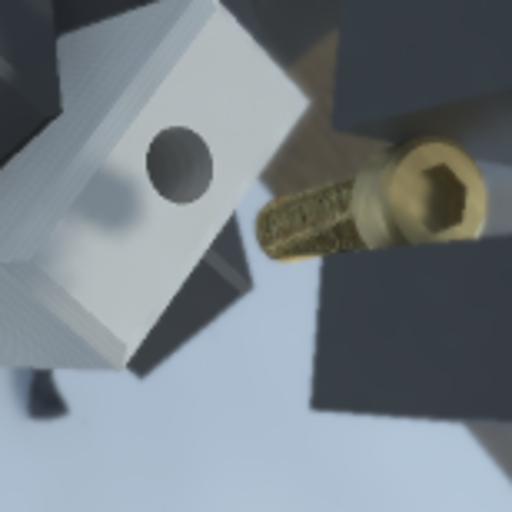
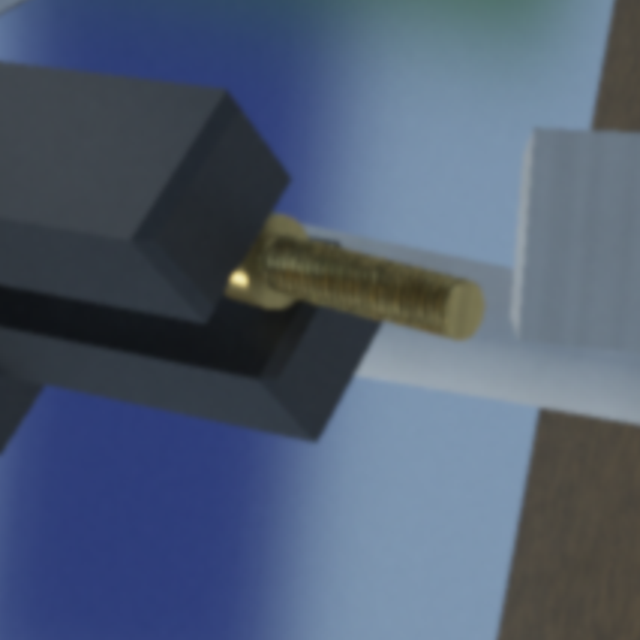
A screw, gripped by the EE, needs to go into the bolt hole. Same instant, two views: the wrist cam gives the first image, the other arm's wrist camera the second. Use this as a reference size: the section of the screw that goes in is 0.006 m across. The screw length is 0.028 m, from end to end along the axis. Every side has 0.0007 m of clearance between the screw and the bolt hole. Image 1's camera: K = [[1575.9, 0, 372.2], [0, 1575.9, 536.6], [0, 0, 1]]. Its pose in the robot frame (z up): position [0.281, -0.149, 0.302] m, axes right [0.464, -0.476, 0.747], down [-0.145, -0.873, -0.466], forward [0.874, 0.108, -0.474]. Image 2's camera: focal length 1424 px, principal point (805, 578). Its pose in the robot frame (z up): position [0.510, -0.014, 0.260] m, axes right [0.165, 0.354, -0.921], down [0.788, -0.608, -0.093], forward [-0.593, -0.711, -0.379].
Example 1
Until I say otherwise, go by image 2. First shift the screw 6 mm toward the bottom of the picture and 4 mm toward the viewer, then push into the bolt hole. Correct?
Not yet. That move goes the wrong way. Tilt the screw's back end 7 degrees toward the bottom of the picture and 5 degrees toward the viewer, pivoting on its tip. Shift the screw 6 mm toward the top of the picture and 4 mm toward the viewer. Then slide it straight in.
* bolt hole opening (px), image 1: (180, 165)
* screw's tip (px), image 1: (282, 230)
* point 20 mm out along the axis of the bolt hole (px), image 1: (293, 145)
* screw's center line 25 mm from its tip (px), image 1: (418, 202)
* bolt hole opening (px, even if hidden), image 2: (599, 256)
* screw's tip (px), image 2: (467, 311)
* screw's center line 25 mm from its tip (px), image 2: (263, 258)
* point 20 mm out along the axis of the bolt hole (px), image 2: (403, 239)
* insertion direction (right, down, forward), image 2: [0.94, 0.14, -0.30]
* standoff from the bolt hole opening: 15 mm
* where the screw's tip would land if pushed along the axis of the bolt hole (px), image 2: (614, 326)
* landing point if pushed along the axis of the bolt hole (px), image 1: (198, 238)
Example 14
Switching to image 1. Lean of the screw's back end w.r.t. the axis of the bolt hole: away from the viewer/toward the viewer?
toward
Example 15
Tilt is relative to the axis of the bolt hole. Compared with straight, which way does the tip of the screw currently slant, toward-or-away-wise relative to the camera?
Away from the camera
